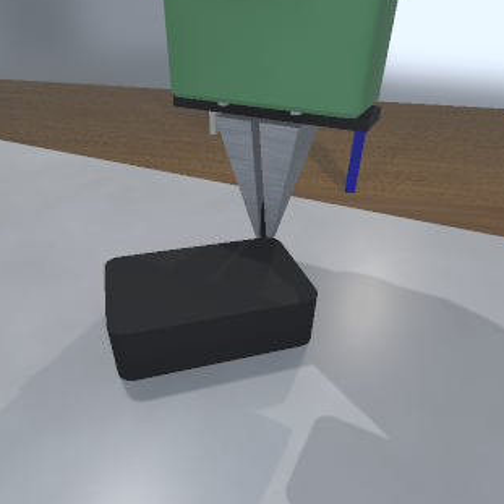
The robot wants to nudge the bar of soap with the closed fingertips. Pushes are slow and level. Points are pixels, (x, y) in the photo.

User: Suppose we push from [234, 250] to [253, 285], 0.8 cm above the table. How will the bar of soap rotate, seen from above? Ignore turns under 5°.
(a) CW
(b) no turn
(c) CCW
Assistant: a

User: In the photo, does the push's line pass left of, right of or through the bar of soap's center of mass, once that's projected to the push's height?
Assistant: Right of it
